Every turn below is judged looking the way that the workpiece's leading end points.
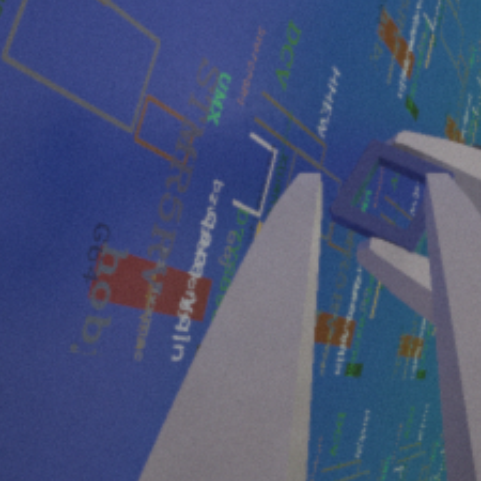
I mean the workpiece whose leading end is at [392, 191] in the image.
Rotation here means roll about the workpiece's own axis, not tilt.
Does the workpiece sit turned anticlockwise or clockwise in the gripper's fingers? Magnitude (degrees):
anticlockwise, 15°
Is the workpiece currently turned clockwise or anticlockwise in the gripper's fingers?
anticlockwise
